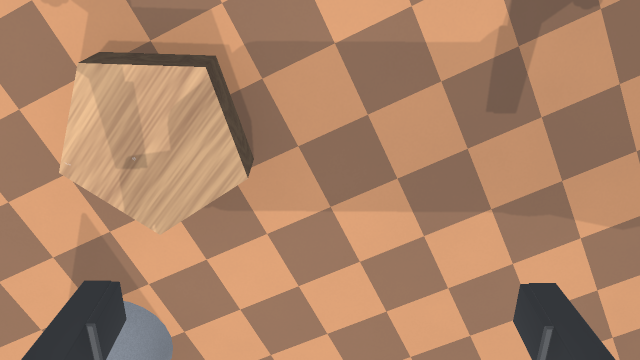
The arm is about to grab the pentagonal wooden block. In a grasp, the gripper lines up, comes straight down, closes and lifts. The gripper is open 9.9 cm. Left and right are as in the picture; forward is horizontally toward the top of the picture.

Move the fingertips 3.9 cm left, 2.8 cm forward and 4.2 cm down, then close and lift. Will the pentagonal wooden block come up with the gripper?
Yes.

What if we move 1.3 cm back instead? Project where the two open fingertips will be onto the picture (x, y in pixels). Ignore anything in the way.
[131, 339] and [508, 342]

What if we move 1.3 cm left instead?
[71, 299] and [463, 302]

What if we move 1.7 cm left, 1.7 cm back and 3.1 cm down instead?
[111, 284] and [421, 285]

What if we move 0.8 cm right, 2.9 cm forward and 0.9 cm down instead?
[152, 179] and [556, 181]
